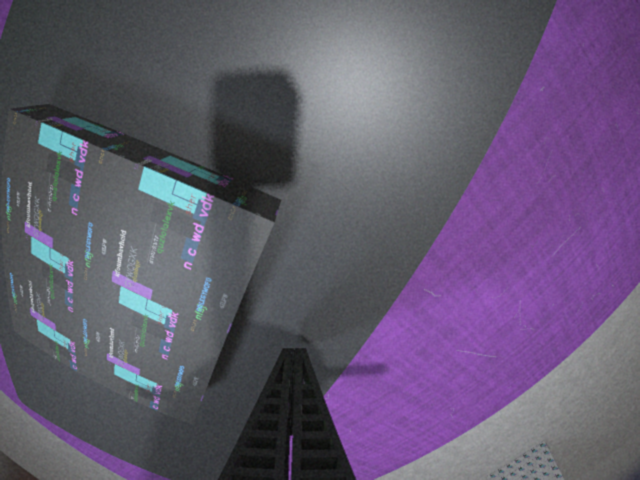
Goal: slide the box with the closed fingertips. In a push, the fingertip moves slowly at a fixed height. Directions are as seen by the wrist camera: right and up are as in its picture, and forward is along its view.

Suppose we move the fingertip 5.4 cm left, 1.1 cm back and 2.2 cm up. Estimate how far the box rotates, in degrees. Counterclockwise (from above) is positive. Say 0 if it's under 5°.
0

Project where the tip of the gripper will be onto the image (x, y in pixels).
(177, 314)
